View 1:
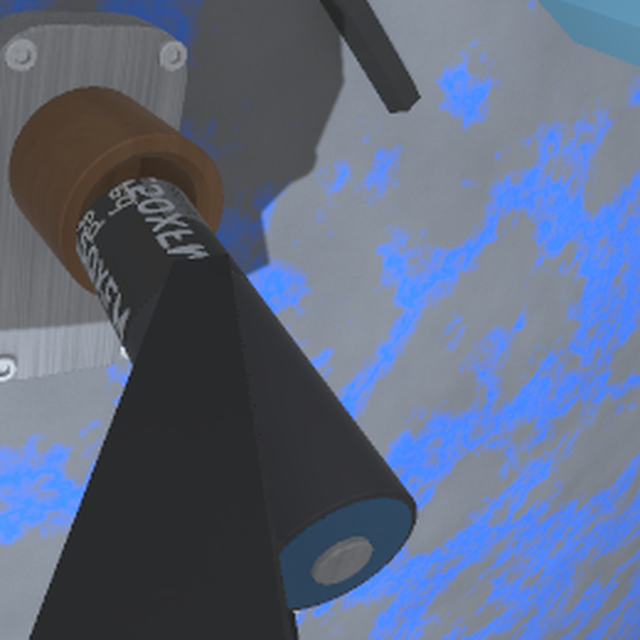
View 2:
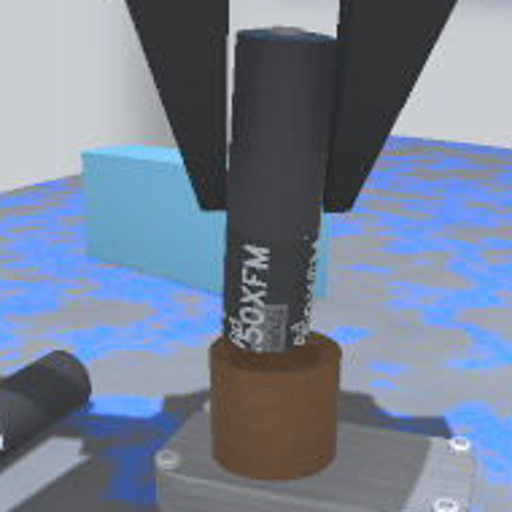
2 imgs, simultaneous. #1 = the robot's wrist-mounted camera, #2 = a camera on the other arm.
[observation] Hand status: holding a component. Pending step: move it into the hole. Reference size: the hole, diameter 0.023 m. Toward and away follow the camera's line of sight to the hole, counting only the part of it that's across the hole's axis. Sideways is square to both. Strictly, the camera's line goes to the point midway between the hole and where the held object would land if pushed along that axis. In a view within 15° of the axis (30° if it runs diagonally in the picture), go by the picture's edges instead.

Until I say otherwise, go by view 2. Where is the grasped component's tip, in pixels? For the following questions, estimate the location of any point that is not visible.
(265, 331)
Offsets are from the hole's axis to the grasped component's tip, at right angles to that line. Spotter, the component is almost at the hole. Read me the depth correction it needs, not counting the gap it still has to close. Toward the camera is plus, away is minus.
-4.4 mm
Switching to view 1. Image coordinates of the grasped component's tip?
(135, 232)
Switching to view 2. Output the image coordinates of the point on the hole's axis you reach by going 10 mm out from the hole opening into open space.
(276, 309)
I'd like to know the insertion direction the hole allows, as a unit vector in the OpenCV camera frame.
[-0.02, 0.91, 0.42]
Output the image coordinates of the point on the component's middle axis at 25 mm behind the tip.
(272, 234)
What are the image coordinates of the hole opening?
(275, 347)
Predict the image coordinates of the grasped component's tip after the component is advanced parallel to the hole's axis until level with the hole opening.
(264, 354)
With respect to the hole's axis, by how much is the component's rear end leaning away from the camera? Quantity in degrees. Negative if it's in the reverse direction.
-8
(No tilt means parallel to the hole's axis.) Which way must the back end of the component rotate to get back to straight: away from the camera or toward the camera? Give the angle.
Away from the camera, 8°
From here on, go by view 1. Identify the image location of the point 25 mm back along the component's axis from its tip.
(189, 320)
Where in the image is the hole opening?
(145, 221)
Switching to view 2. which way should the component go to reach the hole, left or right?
right
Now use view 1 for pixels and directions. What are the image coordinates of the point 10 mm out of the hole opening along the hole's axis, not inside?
(171, 246)
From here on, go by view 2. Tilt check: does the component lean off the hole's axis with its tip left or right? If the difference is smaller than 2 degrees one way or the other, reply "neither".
Left
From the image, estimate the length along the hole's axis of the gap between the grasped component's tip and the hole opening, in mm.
5.8
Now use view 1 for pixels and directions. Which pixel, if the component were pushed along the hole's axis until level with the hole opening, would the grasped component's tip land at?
(121, 217)
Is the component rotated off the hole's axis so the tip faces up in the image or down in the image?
Up
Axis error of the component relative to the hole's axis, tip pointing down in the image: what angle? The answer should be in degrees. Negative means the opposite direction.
-8
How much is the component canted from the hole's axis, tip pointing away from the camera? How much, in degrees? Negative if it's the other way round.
1
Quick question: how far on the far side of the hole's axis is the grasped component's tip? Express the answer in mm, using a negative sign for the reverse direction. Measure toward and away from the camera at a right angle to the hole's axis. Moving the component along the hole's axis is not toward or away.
-4.4
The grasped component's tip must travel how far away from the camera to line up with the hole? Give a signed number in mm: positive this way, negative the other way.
4.4
